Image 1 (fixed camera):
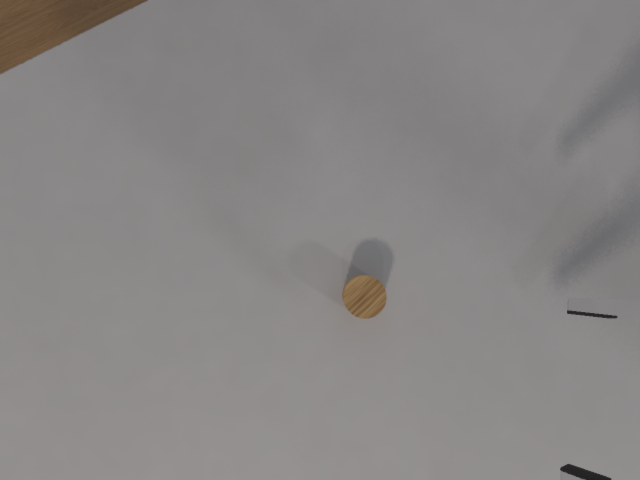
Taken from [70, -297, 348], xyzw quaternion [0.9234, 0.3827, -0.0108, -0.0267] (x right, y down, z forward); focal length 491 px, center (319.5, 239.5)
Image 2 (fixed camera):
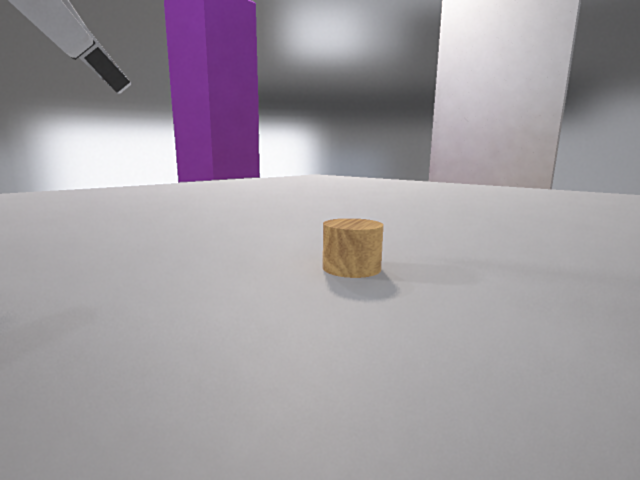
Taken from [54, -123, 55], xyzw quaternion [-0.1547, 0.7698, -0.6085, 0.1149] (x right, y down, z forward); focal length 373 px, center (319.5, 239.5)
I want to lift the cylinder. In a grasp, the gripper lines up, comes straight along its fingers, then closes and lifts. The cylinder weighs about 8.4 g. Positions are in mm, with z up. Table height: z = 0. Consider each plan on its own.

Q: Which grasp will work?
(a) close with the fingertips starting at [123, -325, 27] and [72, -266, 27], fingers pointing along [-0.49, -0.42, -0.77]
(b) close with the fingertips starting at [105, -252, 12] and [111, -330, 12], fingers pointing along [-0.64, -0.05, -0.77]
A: (b)

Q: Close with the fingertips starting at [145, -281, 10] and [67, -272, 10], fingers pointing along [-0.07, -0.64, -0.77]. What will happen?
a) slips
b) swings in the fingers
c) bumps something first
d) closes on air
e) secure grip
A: a

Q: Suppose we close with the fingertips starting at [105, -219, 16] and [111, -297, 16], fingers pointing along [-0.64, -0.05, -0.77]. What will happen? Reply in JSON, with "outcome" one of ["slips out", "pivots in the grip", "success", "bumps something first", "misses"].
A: {"outcome": "bumps something first"}
